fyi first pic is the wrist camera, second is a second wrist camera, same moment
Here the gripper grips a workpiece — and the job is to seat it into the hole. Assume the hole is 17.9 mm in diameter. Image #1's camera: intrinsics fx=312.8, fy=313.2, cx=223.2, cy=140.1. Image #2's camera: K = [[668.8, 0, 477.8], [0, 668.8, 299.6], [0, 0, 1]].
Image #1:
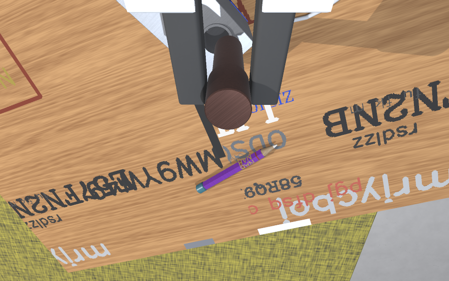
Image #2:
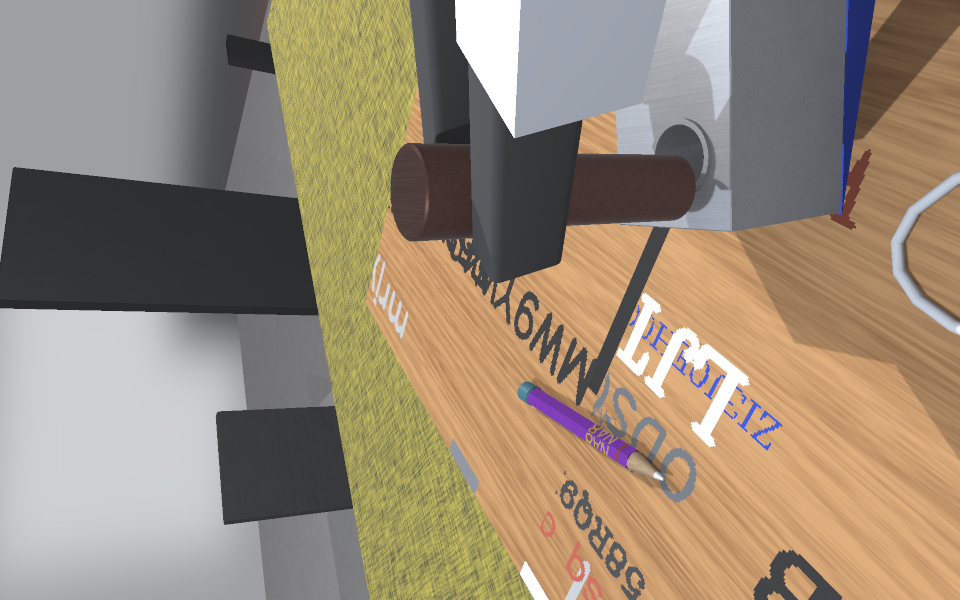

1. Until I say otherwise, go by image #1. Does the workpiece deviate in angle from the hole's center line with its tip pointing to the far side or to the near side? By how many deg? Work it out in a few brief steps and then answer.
Tip at (228, 48)
50 mm back along its center line: (228, 82)
If it were straight, that would be at (235, 86)
The difference has a component of 4.4 px to the near side
At about 1.75 px/mm, that's 4.4 / 1.75 = 2.5 mm
Its back end leans asin(2.5 / 50) = 3° that way, so its tip points to the far side
=> Far side, 3 deg
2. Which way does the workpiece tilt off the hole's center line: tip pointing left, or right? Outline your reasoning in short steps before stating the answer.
Tip at (228, 48)
50 mm back along its center line: (228, 82)
If it were straight, that would be at (235, 86)
The difference has a component of 6.2 px left
At about 1.97 px/mm, that's 6.2 / 1.97 = 3.1 mm
Its back end leans asin(3.1 / 50) = 4° that way, so its tip points right
=> Right
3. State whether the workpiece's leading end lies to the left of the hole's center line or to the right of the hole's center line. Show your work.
Tip at (228, 48), hole at (216, 40)
Gap along the axis ≈ 3.8 mm
Pushed straight in, it lands at (228, 45)
Its miss has a component of 10.7 px right
Scale that way ≈ 1.56 px/mm
Offset = 10.7 / 1.56 = 6.9 mm
=> Right
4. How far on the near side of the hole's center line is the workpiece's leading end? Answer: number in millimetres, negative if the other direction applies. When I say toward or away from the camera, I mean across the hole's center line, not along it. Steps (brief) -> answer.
Image #1: tip at (228, 48), hole at (216, 40)
Image #2: tip at (676, 187), hole at (678, 158)
Let g be the gap along the axis, d the offset away from image #1's camera, and s the offset to the right in image #1
s ≈ 6.9 mm
In image #1 it looks 5.3 mm out along the axis: 0.35 g + 0.93 d - 0.04 s = 5.3
In image #2 it looks 0.7 mm out along the axis: 0.7 g + 0.43 d - 0.57 s = 0.7
Solving: g = 3.8 mm, d = 4.6 mm
=> -4.6
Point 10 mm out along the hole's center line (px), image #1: (217, 46)
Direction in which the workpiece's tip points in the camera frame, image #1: [0.01, -0.59, 0.81]
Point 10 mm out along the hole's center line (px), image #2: (650, 160)
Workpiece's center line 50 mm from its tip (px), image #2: (516, 190)
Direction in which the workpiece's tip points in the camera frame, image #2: [0.88, -0.09, 0.46]
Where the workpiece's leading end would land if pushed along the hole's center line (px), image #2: (687, 186)
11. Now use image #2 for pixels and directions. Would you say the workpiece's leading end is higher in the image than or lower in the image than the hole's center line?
Lower
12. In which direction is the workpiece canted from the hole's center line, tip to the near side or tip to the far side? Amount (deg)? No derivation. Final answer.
Near side, 1 deg
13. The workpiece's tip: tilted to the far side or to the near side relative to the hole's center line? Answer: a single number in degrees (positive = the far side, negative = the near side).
-1
